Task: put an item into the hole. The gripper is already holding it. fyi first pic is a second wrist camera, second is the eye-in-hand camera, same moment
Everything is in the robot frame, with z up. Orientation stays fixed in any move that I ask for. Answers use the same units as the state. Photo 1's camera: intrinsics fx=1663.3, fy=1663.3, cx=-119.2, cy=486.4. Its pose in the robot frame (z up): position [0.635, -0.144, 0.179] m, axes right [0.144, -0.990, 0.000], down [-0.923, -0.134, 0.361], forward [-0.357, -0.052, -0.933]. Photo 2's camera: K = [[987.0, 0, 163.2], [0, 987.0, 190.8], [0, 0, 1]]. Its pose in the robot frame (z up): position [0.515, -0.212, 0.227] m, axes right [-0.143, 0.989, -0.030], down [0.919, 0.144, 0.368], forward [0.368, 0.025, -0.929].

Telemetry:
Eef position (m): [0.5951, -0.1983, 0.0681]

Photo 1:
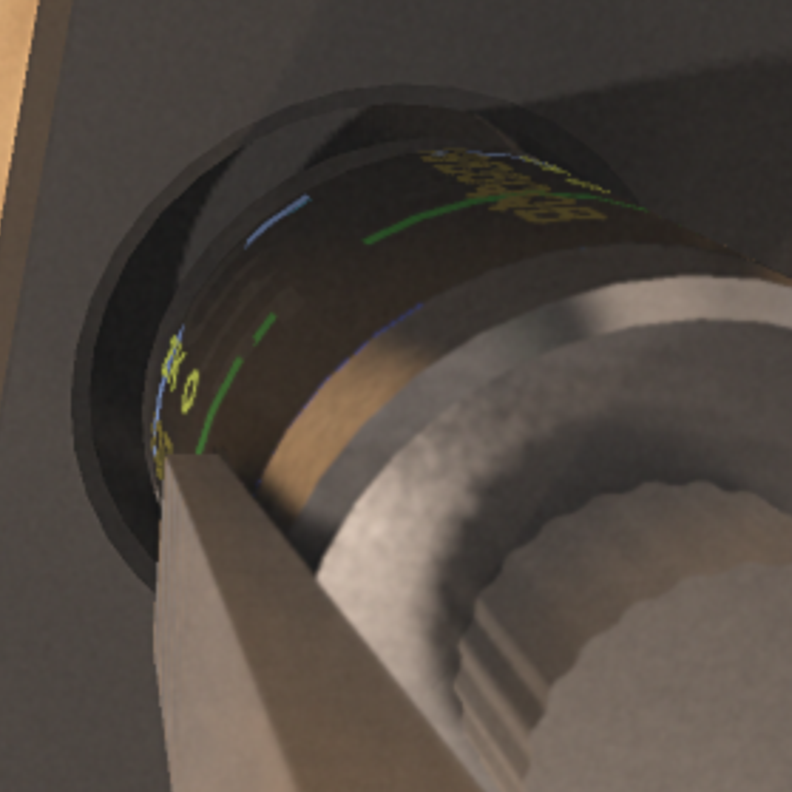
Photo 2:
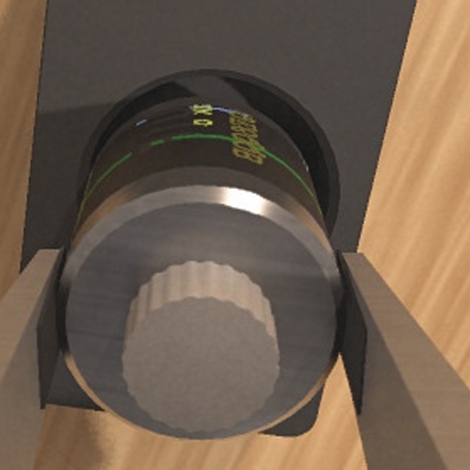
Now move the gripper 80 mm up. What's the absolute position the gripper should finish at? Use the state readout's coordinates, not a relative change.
[0.5951, -0.1983, 0.1481]

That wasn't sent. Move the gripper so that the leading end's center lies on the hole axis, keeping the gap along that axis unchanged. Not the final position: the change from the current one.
[-0.0006, 0.0017, 0.0000]
